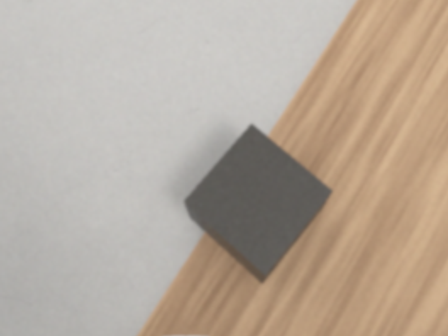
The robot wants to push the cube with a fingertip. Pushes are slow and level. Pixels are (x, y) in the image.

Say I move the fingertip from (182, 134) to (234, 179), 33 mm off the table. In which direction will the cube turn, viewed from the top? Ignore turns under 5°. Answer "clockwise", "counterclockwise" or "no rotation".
no rotation
